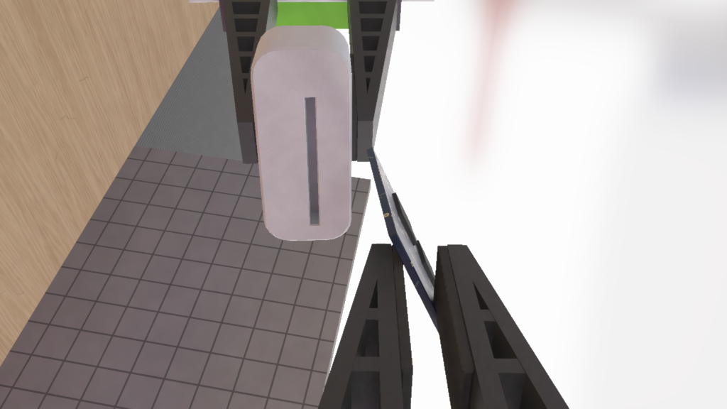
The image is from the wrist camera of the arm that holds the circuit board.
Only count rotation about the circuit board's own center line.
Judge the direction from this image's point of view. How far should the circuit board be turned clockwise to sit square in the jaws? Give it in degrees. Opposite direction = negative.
+24
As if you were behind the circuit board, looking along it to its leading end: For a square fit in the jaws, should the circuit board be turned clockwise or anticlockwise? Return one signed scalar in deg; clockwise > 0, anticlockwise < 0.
+24
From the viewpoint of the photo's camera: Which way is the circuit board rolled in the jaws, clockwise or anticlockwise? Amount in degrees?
Anticlockwise, 24 degrees
